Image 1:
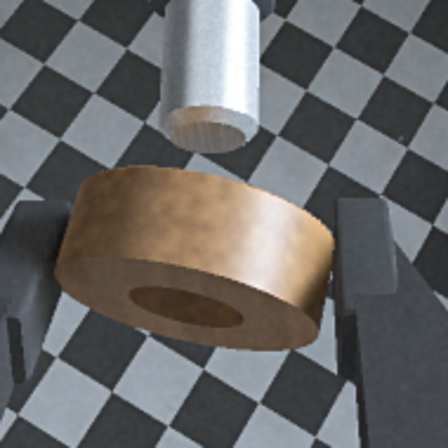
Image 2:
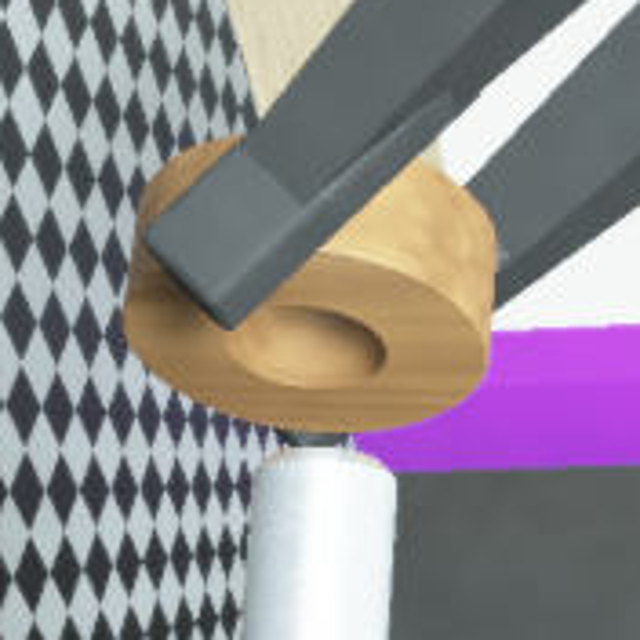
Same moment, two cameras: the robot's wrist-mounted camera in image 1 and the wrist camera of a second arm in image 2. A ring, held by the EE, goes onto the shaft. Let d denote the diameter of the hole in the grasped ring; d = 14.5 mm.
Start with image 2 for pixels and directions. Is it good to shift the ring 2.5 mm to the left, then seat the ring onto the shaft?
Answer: Not yet. That move goes the wrong way. Tilt the ring's tail end 11° toward the viewer, pivoting on its leading end. Shift the ring 2.5 mm to the right. Then push it straight on.
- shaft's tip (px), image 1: (208, 138)
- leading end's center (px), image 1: (207, 222)
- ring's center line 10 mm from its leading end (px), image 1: (188, 297)
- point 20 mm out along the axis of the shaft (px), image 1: (203, 289)
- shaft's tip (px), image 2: (326, 461)
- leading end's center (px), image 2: (306, 348)
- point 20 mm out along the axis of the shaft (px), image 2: (341, 247)
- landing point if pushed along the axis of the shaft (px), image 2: (297, 461)
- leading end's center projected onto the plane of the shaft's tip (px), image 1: (209, 146)
